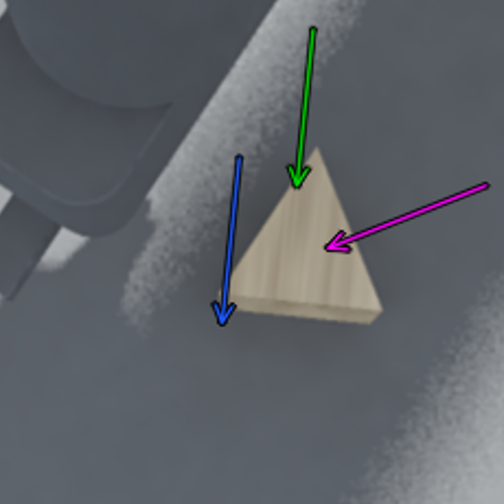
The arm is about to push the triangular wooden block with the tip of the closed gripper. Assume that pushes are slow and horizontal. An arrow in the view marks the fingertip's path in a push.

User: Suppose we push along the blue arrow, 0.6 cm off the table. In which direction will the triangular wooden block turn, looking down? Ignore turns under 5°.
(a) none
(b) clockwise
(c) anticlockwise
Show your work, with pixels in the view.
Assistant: The push goes from (239, 157) to (222, 322).
In the view, it goes mostly down.
The center of mass is at (302, 259). Projected to the push's height, it's at (300, 263).
The push's line passes left of the center of mass.
Pushing down, left of the center of mass, turns it counterclockwise.
Answer: c
